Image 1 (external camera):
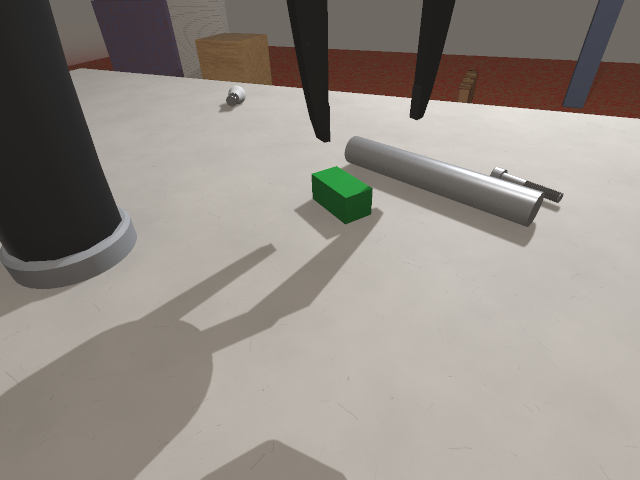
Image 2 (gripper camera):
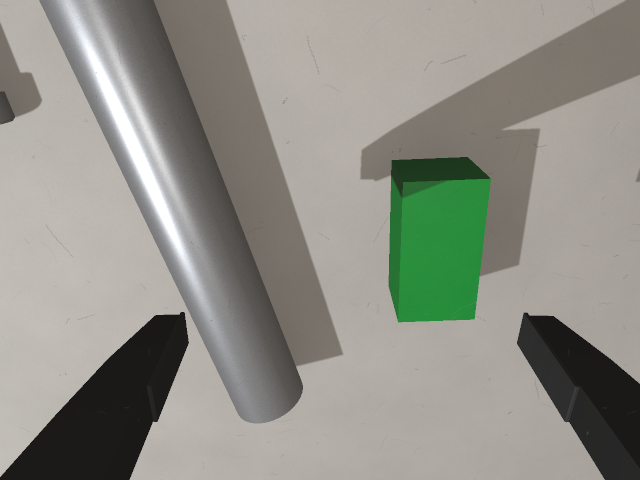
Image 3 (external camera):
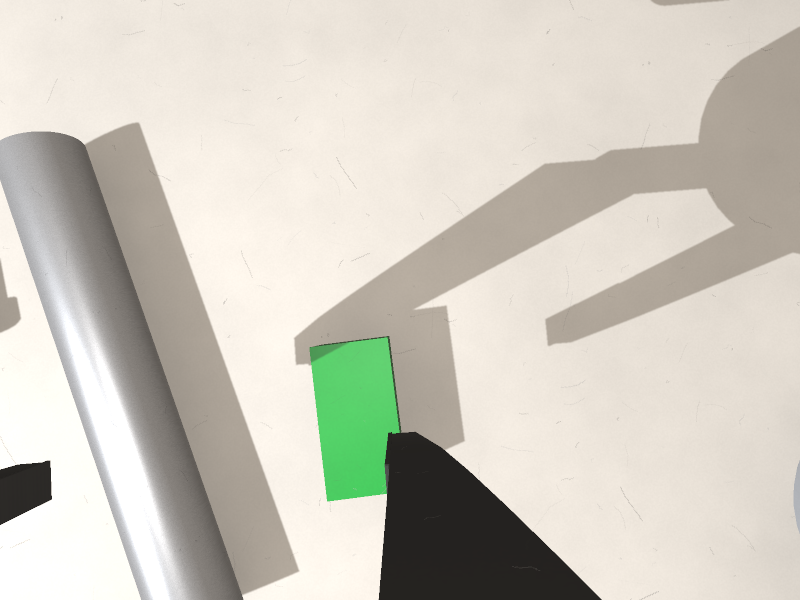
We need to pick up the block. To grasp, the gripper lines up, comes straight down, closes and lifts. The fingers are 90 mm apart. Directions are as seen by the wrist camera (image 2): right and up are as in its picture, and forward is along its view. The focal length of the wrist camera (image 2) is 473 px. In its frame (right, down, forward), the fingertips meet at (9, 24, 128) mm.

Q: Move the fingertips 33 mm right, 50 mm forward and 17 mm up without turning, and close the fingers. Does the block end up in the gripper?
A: Yes

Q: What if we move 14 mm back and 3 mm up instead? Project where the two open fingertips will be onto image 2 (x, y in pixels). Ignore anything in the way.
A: (170, 324) and (544, 325)

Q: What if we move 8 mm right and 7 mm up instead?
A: (215, 300) and (547, 300)

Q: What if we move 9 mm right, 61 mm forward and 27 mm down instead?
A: (253, 367) and (478, 367)

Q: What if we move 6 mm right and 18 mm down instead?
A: (210, 392) and (542, 393)
